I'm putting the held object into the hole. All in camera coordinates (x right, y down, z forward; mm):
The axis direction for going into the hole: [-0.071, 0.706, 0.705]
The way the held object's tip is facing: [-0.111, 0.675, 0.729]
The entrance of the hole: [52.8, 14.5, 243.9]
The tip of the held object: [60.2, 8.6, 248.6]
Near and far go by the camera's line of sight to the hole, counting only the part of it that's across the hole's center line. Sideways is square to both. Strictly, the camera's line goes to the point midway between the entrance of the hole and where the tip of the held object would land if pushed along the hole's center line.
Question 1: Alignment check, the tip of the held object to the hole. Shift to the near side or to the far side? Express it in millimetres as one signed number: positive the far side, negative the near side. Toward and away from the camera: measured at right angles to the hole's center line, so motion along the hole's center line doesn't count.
-9.8
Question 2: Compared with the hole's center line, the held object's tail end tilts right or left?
Right
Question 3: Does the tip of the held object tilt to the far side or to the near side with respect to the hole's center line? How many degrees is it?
Far side, 1°
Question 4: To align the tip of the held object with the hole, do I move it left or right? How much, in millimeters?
Left, 3.9 mm
